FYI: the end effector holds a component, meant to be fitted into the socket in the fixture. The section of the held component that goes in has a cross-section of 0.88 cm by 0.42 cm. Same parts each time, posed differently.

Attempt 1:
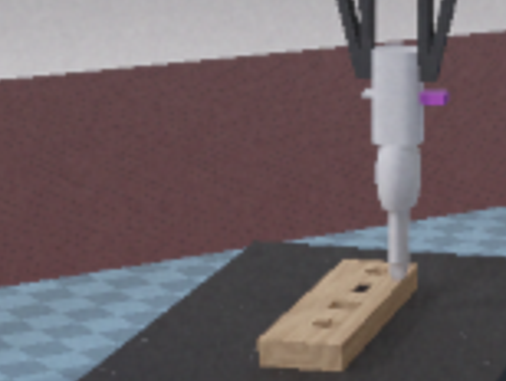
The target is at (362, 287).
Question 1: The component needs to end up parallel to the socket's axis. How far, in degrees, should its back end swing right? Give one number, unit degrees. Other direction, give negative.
0
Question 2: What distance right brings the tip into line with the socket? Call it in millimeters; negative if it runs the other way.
-11.5

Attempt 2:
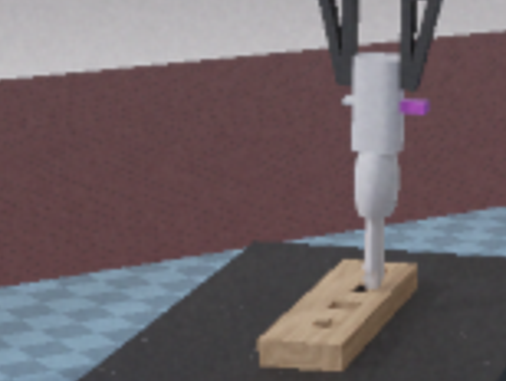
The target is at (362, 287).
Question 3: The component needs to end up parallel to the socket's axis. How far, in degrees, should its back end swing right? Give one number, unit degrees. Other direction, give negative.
-2
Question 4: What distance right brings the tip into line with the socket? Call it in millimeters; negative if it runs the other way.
-3.5

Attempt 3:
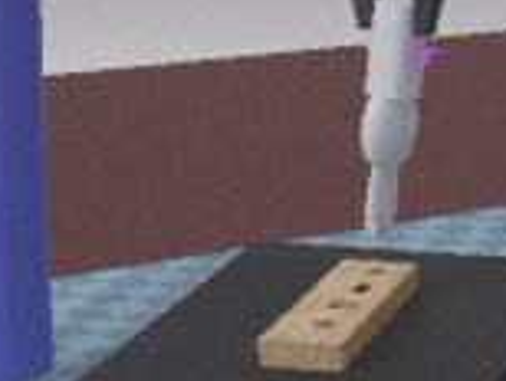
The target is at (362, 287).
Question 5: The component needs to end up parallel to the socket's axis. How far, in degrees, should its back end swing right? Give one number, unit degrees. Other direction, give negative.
-6
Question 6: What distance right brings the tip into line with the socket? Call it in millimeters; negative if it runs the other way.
-5.1

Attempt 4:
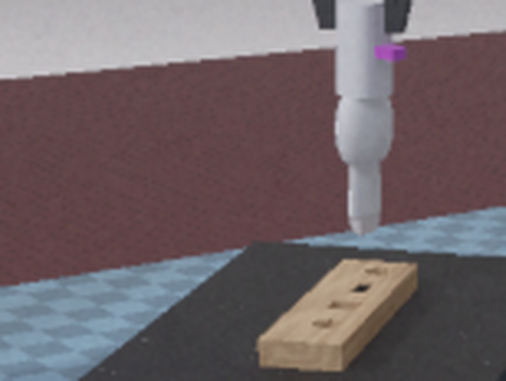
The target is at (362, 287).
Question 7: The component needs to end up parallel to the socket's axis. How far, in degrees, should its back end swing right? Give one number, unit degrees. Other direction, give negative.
0
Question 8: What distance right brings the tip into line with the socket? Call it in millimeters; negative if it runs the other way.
-1.0

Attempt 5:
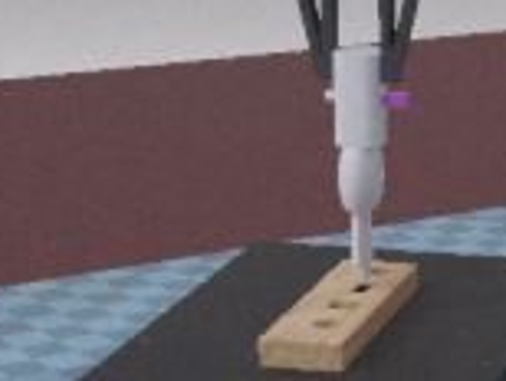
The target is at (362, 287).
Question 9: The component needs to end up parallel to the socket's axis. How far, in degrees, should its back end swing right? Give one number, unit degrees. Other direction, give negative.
0
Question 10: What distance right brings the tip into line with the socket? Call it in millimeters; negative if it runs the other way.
0.0
